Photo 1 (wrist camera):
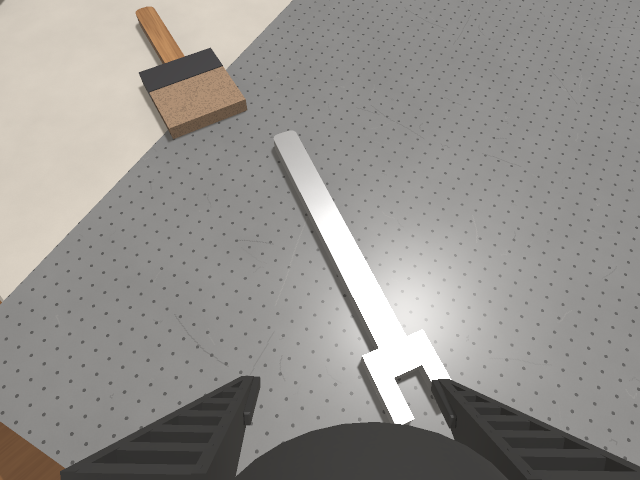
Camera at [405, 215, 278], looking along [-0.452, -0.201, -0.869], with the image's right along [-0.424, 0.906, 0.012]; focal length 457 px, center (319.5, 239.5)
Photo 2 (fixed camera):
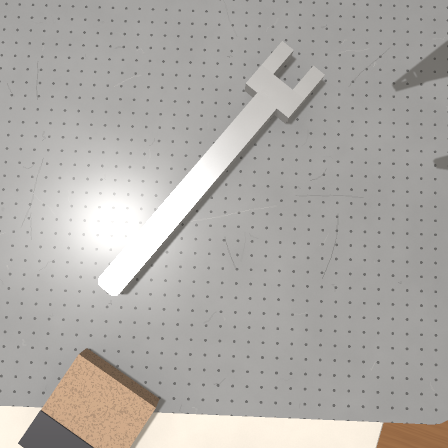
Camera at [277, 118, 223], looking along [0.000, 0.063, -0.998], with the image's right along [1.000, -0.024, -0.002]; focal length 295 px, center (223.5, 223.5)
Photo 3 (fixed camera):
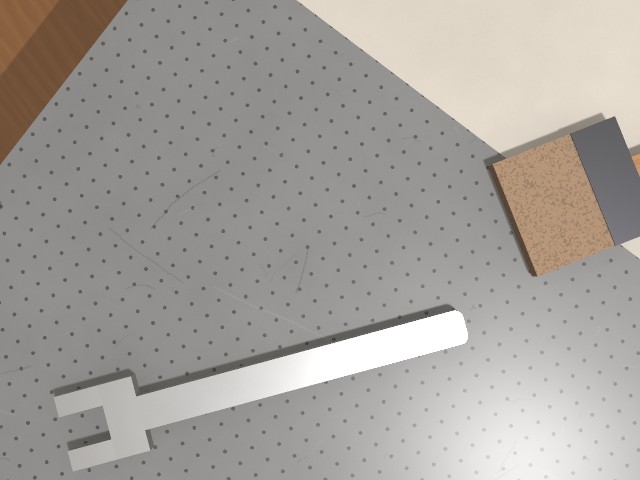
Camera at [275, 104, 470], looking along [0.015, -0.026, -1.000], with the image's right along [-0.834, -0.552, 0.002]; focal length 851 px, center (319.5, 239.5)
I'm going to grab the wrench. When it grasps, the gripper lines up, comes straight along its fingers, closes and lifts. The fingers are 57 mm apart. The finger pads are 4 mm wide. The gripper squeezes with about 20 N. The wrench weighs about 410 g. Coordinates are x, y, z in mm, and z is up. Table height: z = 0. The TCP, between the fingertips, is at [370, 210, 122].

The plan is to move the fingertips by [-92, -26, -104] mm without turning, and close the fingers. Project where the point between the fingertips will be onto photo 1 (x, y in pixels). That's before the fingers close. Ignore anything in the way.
[355, 267]

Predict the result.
The fingers miss it, and close on air.

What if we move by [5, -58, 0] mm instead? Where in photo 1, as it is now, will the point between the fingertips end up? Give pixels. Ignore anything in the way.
[190, 325]

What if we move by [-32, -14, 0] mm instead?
[345, 286]
